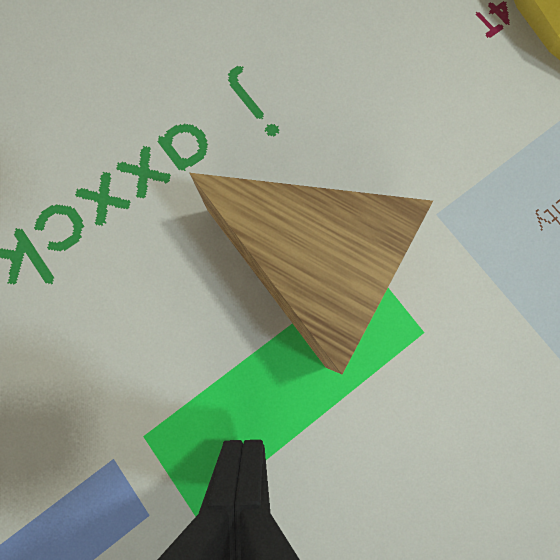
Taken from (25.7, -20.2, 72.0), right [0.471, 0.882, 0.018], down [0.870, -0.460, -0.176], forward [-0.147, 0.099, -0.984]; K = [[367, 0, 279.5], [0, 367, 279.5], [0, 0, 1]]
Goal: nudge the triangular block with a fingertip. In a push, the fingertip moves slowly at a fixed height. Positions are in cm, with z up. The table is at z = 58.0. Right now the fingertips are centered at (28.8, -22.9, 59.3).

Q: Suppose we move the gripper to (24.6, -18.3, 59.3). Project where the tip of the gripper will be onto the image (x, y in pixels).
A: (303, 291)

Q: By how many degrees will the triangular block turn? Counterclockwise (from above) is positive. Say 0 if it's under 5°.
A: 11
